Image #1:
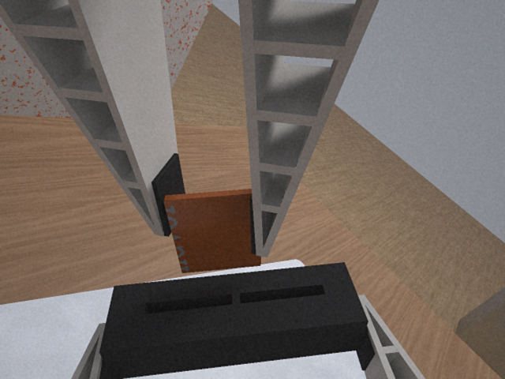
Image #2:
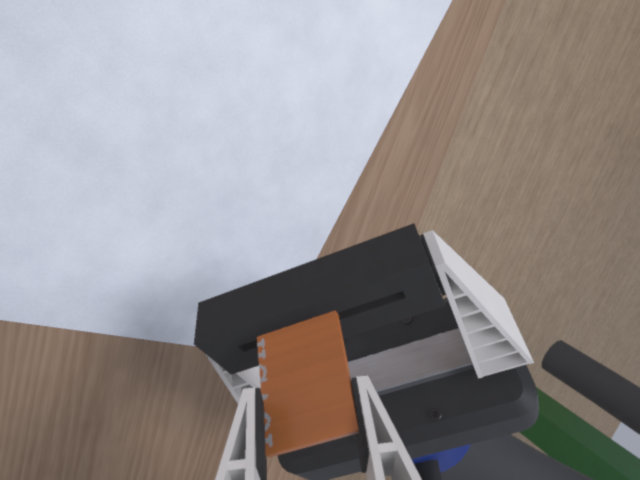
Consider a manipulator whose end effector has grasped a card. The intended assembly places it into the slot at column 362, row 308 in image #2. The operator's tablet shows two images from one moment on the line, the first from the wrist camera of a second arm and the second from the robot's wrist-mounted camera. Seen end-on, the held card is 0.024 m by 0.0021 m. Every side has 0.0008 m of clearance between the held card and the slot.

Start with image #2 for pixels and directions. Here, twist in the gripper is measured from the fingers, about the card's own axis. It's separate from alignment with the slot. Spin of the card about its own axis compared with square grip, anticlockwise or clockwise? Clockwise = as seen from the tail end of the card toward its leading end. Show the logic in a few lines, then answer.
Across its leading end, its midline runs from [258, 337] to [336, 311]
Square in the fingers, that would run from [253, 330] to [339, 319]
So it's rolled about 22° anticlockwise
=> anticlockwise
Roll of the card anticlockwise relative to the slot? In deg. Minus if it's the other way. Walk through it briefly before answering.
Across its leading end, its midline runs from [258, 337] to [336, 311]
Matched to the slot, that would run from [258, 338] to [336, 311]
So it's rolled about 0°
=> 0
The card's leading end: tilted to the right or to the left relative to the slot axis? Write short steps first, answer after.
Leading end at [296, 325]
30 mm back along its center line: [311, 435]
If it were straight, that would be at [304, 431]
The difference has a component of 5.0 px to the right
At about 4.24 px/mm, that's 5.0 / 4.24 = 1.2 mm
Its tail end leans asin(1.2 / 30) = 2° that way, so its leading end points to the left
=> left
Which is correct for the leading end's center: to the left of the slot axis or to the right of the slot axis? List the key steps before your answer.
Leading end at [296, 325], slot at [362, 308]
Gap along the axis ≈ 4.7 mm
Pushed straight in, it lands at [295, 311]
Its miss has a component of 66.6 px to the left
Scale that way ≈ 3.46 px/mm
Offset = 66.6 / 3.46 = 19.2 mm
=> left
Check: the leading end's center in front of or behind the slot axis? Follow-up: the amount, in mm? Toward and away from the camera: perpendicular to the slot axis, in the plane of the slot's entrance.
in front, 2.9 mm
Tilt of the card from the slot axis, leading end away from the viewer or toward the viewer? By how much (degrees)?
toward, 6 deg
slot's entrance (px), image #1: [282, 293]
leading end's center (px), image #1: [221, 267]
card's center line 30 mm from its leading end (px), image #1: [214, 199]
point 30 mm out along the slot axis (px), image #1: [286, 220]
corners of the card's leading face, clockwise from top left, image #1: [182, 267], [260, 260], [260, 266], [182, 273]
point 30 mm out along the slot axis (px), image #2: [382, 406]
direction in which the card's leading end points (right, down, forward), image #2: [-0.14, -0.77, 0.62]
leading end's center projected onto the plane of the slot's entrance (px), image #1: [222, 276]
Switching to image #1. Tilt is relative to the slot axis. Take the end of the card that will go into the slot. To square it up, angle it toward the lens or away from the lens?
Toward the lens
